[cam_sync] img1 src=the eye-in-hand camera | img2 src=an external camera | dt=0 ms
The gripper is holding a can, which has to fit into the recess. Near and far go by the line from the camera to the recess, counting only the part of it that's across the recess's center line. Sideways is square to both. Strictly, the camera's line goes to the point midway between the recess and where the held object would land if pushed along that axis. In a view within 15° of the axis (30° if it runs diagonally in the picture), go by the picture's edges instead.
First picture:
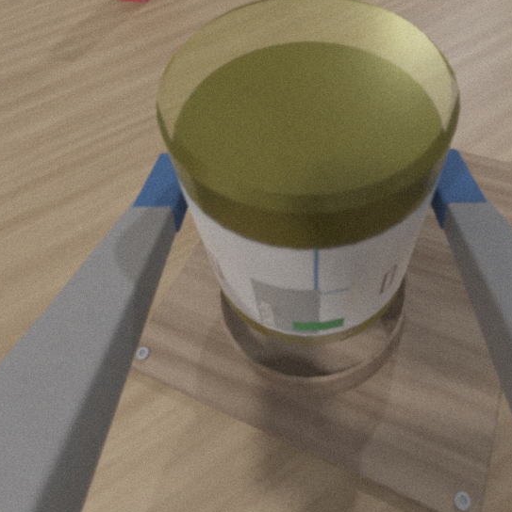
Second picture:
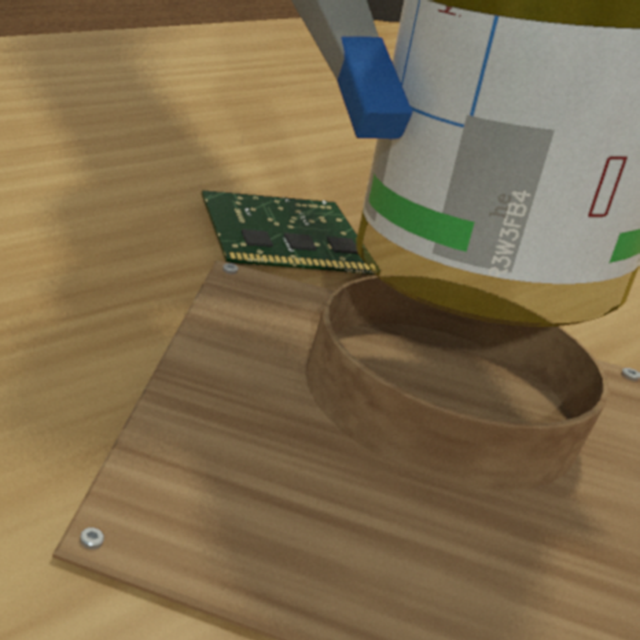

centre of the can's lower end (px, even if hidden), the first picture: (310, 253)
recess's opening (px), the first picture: (311, 280)
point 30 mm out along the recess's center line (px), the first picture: (302, 233)
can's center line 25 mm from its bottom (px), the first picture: (309, 209)
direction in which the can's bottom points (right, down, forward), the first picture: [0.01, 0.59, 0.80]
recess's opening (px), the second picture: (460, 340)
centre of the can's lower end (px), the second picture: (484, 268)
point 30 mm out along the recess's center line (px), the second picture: (508, 223)
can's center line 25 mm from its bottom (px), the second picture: (515, 160)
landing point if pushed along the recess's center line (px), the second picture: (455, 339)
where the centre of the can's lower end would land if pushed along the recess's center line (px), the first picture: (314, 281)
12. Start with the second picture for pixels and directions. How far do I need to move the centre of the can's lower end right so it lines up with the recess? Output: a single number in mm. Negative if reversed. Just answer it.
+1.1
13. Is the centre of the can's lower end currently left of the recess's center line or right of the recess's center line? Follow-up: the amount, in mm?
1.1 mm left
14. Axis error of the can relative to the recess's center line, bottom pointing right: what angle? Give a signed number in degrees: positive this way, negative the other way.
+5
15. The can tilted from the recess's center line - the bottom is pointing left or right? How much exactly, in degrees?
5 degrees right
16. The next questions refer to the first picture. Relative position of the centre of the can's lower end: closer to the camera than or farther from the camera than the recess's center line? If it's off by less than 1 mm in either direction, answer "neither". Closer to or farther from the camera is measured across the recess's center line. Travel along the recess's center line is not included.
neither
